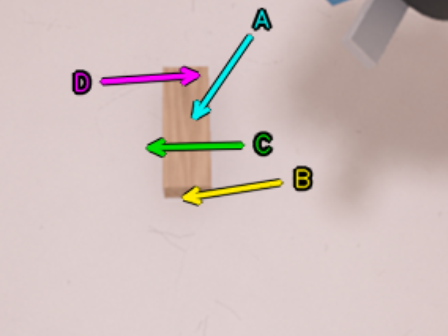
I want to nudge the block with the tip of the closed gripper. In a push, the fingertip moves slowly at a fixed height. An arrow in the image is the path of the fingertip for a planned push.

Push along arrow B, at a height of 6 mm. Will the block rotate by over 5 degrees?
Yes
